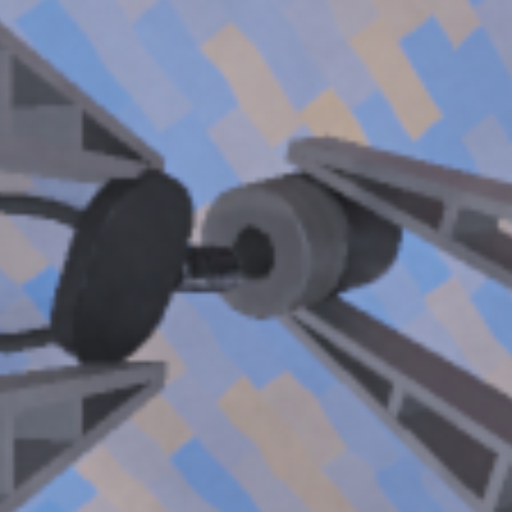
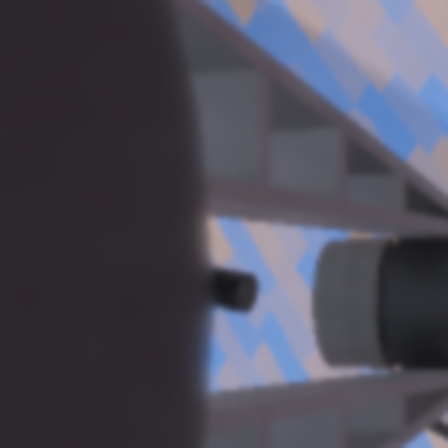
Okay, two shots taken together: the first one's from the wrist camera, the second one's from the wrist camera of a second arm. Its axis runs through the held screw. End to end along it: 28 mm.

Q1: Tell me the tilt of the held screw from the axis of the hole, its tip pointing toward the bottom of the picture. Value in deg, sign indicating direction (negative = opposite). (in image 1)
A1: 10
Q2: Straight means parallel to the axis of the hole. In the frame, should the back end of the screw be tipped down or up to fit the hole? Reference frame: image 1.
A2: down
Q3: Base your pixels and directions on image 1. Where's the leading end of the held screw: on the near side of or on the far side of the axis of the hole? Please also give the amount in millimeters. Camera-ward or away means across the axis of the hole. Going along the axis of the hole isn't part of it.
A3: 3.6 mm to the near side
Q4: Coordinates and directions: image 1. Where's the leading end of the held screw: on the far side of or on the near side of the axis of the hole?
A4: near side
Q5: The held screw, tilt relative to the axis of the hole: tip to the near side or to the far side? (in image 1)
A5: far side
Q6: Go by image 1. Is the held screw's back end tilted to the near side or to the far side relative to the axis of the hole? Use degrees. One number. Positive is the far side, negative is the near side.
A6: -5
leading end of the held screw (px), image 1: [223, 269]
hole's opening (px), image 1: [251, 253]
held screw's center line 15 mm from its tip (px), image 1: [148, 269]
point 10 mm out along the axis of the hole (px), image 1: [204, 267]
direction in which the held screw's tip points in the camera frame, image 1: [0.64, -0.03, 0.76]
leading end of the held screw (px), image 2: [250, 294]
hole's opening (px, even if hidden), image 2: [331, 303]
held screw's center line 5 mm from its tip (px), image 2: [217, 287]
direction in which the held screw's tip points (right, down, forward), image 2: [0.95, 0.19, -0.25]
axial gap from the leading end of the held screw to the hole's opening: 10.6 mm
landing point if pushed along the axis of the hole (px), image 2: [323, 293]
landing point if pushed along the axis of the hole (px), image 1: [274, 253]
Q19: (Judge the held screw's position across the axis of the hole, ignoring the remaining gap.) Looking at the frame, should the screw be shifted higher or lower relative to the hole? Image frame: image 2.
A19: Lower
